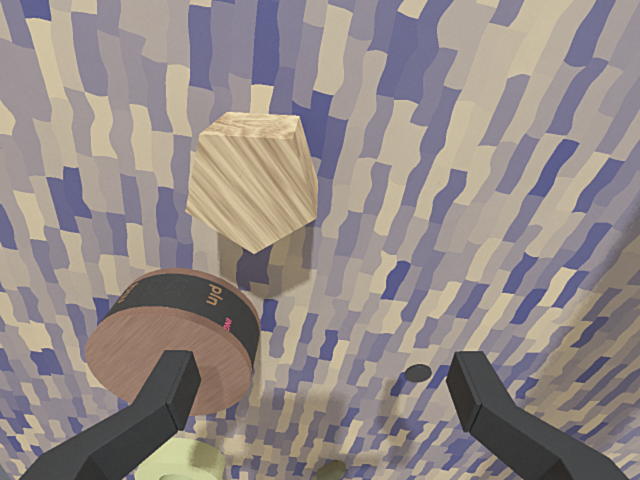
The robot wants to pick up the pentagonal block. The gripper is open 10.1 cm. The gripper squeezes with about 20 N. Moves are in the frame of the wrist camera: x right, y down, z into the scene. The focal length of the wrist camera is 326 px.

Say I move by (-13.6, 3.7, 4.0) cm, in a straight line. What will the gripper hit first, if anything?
Nothing

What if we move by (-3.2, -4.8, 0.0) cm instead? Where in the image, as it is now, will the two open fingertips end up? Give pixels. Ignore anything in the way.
(117, 244) and (368, 244)

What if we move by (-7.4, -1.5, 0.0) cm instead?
(14, 326) and (265, 327)

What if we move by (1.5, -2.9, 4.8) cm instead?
(258, 278) and (442, 278)

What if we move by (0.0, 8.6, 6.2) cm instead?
(236, 470) and (407, 471)
